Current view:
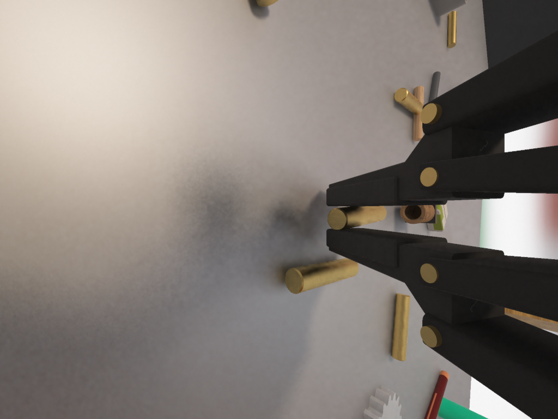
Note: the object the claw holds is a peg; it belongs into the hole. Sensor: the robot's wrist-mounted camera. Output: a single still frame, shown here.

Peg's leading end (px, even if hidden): [377, 212]
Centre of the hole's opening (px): [412, 212]
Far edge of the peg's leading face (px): [370, 212]
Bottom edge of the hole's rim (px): [412, 219]
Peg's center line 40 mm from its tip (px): [342, 218]
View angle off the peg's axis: 21 degrees
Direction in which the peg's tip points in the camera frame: [0.69, -0.06, 0.72]
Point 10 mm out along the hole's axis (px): [408, 212]
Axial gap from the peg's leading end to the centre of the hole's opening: 56.8 mm
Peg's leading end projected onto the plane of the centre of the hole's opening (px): [409, 211]
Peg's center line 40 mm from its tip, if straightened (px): [340, 213]
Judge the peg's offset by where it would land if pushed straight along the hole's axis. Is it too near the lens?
No
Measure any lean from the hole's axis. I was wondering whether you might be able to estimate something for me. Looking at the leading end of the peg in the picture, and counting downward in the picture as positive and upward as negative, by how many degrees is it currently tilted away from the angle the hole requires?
-3°
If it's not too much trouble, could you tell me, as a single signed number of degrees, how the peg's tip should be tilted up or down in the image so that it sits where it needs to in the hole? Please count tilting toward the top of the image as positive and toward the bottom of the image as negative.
-3°
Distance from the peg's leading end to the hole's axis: 1.7 mm
